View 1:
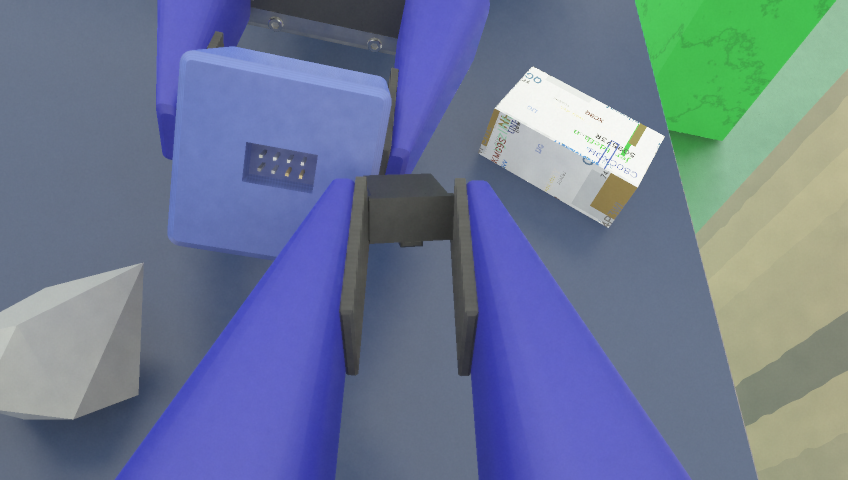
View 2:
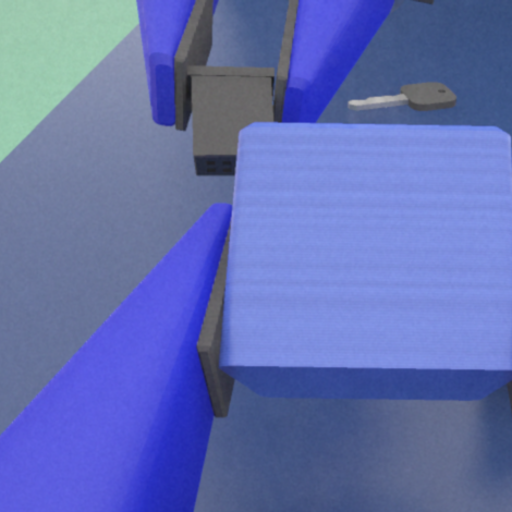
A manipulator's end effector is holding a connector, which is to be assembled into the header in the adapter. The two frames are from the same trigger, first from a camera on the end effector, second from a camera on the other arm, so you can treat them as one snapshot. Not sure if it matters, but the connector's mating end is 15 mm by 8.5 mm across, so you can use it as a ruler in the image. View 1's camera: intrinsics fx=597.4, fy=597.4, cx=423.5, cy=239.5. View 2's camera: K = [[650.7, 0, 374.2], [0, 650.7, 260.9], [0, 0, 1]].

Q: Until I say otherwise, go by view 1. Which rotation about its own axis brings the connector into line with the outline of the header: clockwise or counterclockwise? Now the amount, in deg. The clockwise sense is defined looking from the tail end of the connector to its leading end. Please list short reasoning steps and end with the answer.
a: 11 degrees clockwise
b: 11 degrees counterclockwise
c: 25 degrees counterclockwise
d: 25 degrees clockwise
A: Across its leading end, its midline runs from (363, 194) to (430, 191)
Matched to the header, that would run from (363, 187) to (429, 197)
So it's rolled about 11° counterclockwise
Answer: a

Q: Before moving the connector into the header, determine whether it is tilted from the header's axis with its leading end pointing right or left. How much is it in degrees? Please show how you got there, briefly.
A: Leading end at (397, 192)
10 mm back along its center line: (404, 205)
If it were straight, that would be at (398, 205)
The difference has a component of 5.6 px right
At about 4.87 px/mm, that's 5.6 / 4.87 = 1.1 mm
Its tail end leans asin(1.1 / 10) = 6° that way, so its leading end points left
Answer: 6 degrees left

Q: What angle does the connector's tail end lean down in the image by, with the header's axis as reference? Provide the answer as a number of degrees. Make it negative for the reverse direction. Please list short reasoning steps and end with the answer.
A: Leading end at (397, 192)
10 mm back along its center line: (404, 205)
If it were straight, that would be at (398, 205)
The difference has a component of 1.0 px down in the image
At about 4.69 px/mm, that's 1.0 / 4.69 = 0.2 mm
Its tail end leans asin(0.2 / 10) = 1° that way, so its leading end points up in the image
Answer: 1

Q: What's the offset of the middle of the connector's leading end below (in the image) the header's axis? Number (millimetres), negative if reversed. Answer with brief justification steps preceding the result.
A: Leading end at (397, 192), header at (279, 168)
Gap along the axis ≈ 1.5 mm
Pushed straight in, it lands at (396, 191)
Its miss has a component of 25.2 px down in the image
Scale that way ≈ 4.45 px/mm
Offset = 25.2 / 4.45 = 5.7 mm
Answer: 5.7

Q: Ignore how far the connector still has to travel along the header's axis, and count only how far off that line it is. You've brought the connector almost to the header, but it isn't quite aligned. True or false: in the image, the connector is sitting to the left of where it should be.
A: False

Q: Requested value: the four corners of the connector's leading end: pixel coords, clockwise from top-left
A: (362, 175), (430, 173), (429, 209), (363, 212)

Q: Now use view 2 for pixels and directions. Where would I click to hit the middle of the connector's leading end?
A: (235, 166)

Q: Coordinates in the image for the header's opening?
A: (370, 174)

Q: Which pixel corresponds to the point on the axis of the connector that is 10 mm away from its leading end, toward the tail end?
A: (233, 120)

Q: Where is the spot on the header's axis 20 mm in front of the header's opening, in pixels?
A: (372, 83)

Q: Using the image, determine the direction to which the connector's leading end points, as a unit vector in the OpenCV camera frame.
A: [0.10, 0.95, -0.30]

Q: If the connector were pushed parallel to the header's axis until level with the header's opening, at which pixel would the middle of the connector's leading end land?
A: (234, 173)
